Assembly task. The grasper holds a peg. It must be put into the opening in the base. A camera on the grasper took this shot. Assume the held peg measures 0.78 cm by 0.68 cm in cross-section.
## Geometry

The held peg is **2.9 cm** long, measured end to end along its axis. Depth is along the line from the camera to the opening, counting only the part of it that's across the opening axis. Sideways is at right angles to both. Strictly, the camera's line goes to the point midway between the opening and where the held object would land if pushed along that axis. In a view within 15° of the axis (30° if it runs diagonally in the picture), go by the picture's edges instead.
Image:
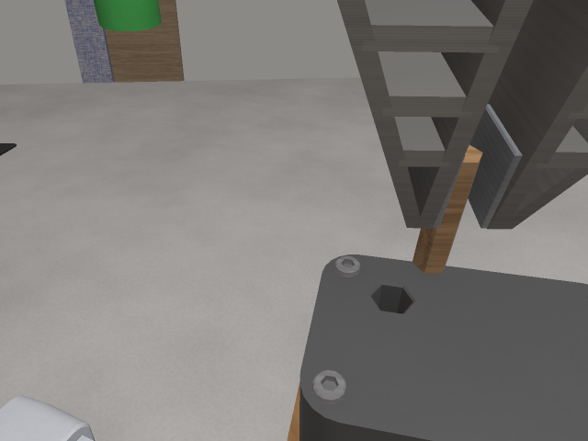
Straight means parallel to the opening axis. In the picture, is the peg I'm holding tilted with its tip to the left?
Yes
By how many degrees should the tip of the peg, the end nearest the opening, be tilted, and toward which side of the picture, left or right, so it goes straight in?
2° to the right
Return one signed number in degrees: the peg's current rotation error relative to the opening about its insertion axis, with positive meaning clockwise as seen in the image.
-11
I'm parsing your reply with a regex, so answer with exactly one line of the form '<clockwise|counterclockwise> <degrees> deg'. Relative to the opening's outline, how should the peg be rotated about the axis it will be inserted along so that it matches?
clockwise 11 deg
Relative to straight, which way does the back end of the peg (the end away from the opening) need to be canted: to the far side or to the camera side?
Far side
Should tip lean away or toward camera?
toward
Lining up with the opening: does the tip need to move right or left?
Left
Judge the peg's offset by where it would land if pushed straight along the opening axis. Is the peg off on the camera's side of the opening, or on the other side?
the other side
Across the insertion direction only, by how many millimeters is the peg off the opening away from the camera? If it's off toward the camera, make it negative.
+12.1 mm
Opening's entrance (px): (392, 297)
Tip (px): (429, 262)
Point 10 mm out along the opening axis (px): (398, 262)
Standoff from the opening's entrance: 1.7 mm
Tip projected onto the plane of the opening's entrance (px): (428, 267)
